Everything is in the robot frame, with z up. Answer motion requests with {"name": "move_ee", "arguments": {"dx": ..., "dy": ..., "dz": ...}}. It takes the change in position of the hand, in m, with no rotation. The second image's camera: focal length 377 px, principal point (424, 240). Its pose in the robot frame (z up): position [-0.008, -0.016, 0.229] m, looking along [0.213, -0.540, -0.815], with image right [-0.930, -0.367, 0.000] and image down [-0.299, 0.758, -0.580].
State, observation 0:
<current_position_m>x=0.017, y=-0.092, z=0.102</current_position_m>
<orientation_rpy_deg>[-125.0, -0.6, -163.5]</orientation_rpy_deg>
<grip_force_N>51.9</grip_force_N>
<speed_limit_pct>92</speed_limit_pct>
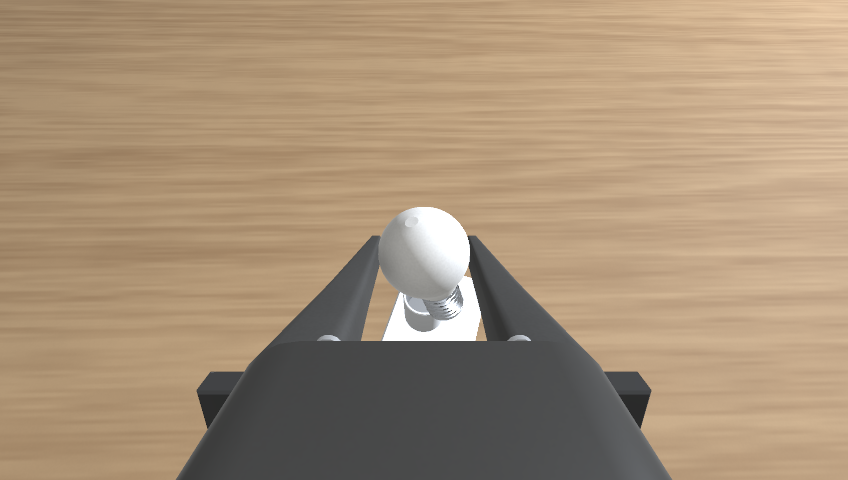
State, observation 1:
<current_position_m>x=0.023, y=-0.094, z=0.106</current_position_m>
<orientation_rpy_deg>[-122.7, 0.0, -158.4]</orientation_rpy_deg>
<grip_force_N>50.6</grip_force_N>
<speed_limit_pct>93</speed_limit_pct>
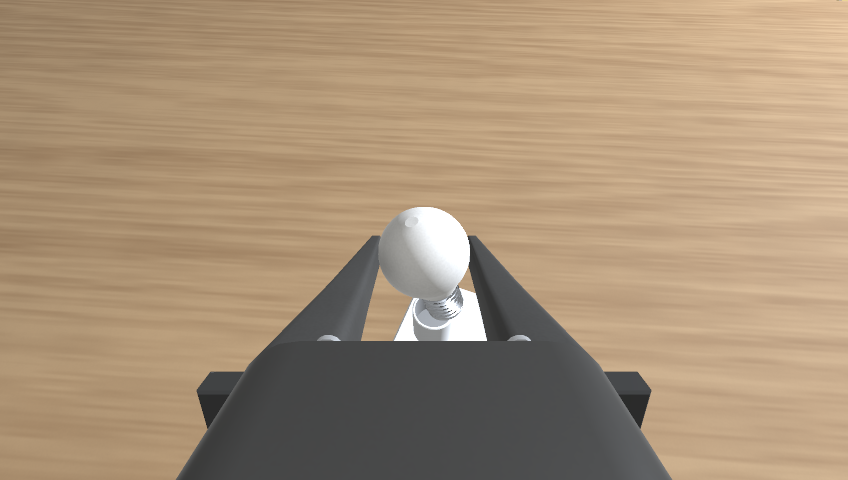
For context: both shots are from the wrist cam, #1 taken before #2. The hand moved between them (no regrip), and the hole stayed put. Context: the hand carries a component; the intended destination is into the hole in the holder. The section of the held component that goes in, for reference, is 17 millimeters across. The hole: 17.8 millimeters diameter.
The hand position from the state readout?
x=0.023, y=-0.094, z=0.106
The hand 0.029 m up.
{"name": "move_ee", "arguments": {"dx": 0.000, "dy": 0.000, "dz": 0.029}}
